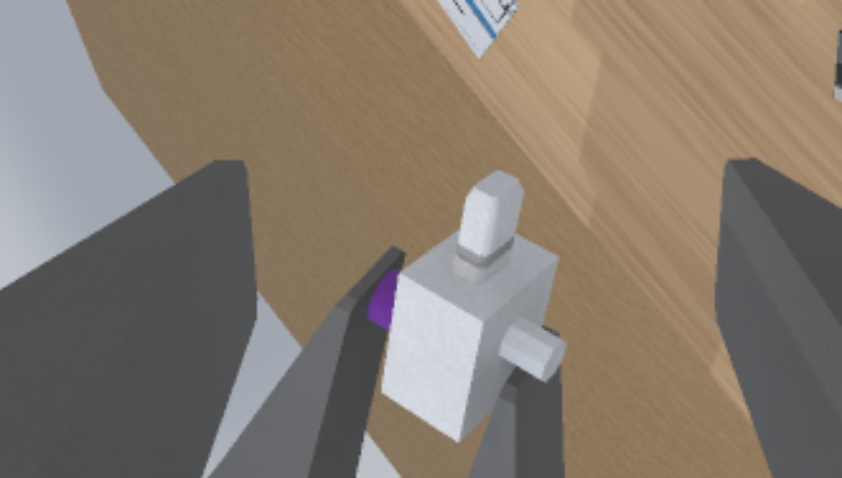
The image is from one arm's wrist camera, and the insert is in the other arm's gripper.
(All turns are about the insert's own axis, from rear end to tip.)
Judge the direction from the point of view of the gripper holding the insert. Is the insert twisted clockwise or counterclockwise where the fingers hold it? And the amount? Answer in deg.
counterclockwise, 9 degrees
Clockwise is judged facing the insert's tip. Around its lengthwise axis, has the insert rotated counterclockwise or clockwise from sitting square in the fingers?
clockwise
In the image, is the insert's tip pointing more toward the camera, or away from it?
toward
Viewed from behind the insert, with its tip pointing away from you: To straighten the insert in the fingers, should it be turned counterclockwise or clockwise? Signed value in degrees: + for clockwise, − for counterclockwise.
9
